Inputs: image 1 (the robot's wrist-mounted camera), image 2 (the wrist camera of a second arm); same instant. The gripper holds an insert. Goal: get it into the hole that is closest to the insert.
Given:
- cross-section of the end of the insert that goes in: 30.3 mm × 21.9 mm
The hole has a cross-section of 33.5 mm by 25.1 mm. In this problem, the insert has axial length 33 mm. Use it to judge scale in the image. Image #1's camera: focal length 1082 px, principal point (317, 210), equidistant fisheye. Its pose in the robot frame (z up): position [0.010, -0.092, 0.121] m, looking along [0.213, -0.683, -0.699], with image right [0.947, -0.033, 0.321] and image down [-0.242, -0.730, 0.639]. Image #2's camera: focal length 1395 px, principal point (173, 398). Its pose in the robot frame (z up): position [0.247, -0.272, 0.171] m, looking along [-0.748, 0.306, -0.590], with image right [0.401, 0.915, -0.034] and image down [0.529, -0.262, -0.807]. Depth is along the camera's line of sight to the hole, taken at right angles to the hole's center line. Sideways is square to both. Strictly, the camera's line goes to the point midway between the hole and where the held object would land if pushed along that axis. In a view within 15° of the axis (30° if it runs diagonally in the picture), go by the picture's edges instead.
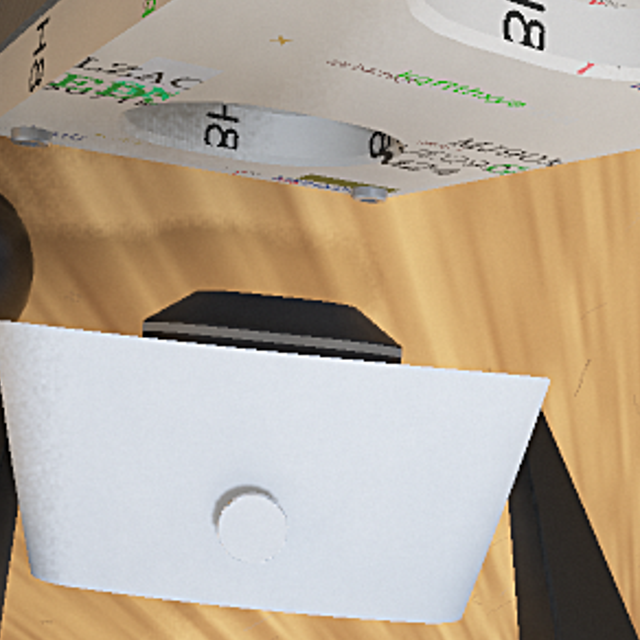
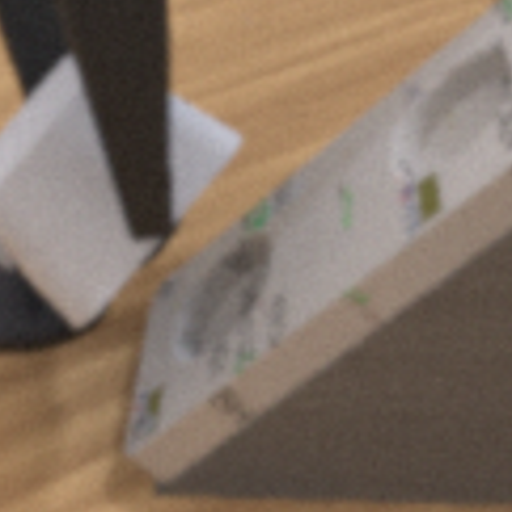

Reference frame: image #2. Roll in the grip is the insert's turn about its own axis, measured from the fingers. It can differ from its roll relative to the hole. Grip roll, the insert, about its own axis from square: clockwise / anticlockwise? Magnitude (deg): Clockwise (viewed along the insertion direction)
0°
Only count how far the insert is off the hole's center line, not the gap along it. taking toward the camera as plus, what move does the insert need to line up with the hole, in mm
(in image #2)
-3.1 mm
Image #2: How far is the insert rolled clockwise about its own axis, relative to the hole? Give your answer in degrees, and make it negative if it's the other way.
-29
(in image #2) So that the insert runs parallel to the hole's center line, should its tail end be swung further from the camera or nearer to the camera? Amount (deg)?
nearer, 2°
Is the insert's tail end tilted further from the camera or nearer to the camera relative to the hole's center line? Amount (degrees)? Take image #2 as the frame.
further, 2°
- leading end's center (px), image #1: (276, 300)
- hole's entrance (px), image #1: (261, 137)
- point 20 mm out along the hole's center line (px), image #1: (249, 305)
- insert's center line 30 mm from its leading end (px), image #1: (250, 555)
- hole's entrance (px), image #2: (222, 296)
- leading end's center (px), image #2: (154, 240)
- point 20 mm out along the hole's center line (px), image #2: (149, 232)
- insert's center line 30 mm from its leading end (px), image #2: (37, 136)
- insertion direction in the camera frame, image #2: [0.71, 0.60, 0.36]
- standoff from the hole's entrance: 19.1 mm
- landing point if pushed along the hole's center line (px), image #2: (224, 301)
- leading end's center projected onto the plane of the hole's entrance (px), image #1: (287, 140)
